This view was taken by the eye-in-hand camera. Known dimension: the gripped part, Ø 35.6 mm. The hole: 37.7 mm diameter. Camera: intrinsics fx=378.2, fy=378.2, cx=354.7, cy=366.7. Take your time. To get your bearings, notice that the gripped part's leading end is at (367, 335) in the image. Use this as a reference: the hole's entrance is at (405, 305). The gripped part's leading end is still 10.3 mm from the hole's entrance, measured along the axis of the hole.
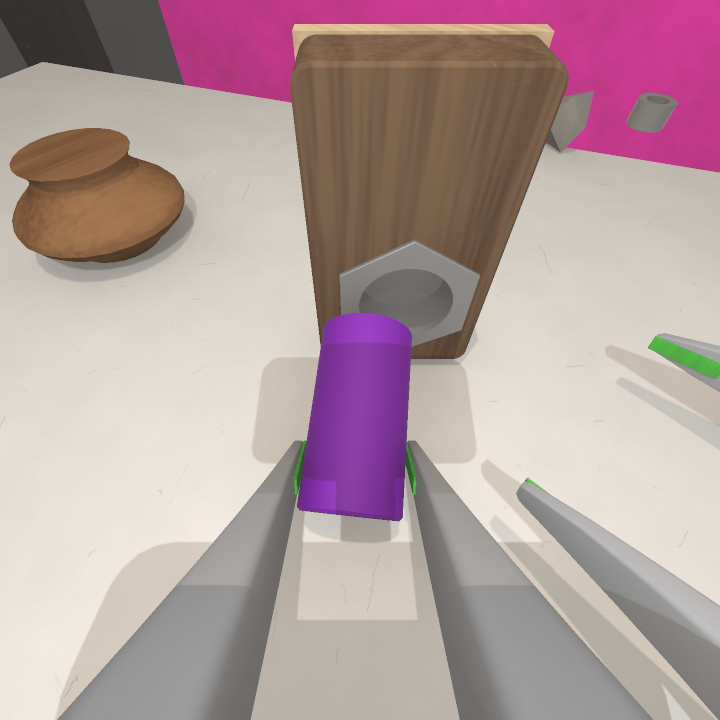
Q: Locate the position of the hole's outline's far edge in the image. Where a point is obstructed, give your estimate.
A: (405, 335)
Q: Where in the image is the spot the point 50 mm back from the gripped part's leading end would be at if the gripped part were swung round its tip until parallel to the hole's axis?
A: (370, 453)
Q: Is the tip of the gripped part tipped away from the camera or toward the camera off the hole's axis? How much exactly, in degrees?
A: Toward, 13°
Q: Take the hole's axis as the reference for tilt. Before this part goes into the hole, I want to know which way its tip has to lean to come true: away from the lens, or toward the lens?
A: Away from the lens
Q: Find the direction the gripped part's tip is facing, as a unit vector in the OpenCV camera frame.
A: [0.10, -0.92, 0.37]
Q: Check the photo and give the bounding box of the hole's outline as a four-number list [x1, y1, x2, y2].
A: [359, 269, 452, 335]
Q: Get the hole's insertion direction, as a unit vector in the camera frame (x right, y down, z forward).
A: [0.00, -0.81, 0.58]
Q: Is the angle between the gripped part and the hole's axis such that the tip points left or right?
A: Right
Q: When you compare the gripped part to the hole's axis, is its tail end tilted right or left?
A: Left
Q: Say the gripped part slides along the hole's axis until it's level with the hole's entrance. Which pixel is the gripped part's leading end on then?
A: (366, 316)
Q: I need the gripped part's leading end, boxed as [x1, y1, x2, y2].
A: [323, 312, 411, 353]
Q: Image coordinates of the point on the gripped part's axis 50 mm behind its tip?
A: (354, 461)
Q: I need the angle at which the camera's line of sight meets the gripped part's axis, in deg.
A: 63°
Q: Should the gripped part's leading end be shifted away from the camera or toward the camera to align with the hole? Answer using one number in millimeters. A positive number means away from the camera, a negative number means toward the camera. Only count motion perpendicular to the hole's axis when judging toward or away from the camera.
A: -5
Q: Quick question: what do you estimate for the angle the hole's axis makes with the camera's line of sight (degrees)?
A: 46°
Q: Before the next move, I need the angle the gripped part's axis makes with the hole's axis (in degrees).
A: 15°
